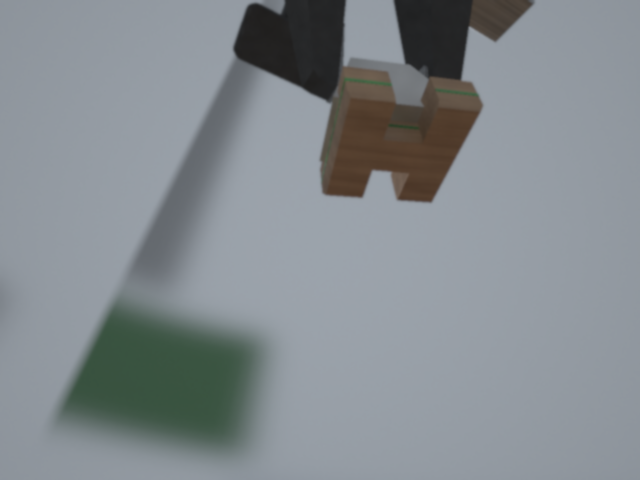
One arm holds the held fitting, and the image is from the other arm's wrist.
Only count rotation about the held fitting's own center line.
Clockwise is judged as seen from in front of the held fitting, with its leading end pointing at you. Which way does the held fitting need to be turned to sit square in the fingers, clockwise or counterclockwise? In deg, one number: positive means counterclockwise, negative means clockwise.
-18
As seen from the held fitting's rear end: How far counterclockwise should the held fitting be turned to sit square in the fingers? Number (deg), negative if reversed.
18
